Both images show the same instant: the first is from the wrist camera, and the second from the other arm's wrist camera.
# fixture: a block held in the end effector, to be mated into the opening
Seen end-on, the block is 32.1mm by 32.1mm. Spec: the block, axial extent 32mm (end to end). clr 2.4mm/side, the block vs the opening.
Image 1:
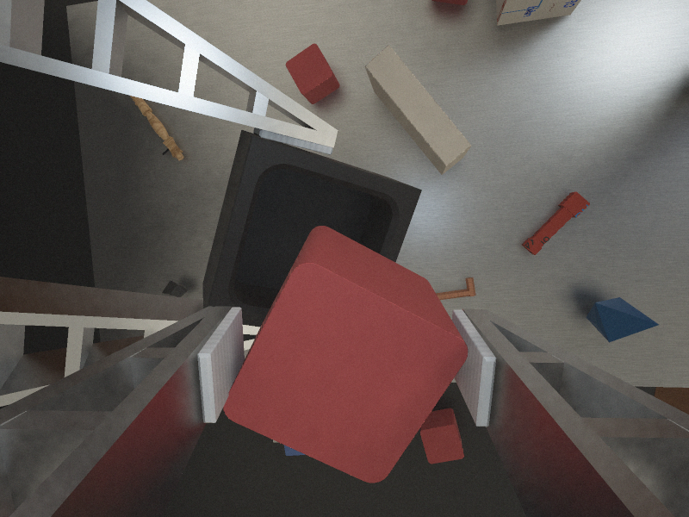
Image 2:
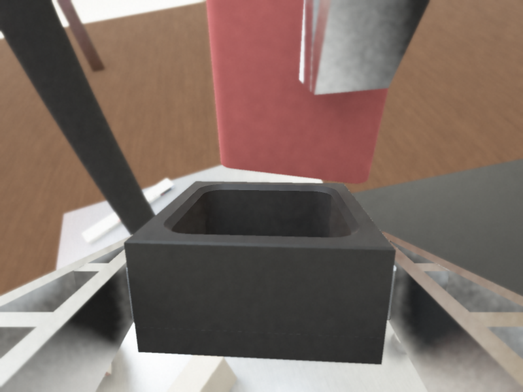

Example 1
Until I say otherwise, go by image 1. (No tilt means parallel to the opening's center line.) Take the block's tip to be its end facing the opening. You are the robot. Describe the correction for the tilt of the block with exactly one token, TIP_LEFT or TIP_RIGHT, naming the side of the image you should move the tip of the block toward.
TIP_LEFT

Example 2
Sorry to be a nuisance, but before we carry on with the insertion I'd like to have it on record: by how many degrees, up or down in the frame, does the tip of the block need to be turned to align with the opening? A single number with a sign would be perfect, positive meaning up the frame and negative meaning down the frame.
+5°

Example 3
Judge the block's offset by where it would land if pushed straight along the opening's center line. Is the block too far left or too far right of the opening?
right

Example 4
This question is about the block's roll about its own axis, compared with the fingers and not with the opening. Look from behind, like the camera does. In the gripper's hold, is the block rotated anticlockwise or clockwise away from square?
It's rotated clockwise by 28 degrees.

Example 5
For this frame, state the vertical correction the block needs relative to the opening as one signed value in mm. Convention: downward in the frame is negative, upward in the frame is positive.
+10.2 mm

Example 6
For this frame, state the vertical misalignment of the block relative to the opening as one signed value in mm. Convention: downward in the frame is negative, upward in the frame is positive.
-10.2 mm

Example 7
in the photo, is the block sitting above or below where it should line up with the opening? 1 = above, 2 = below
2

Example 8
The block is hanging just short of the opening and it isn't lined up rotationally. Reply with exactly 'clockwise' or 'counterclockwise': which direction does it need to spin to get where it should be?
counterclockwise
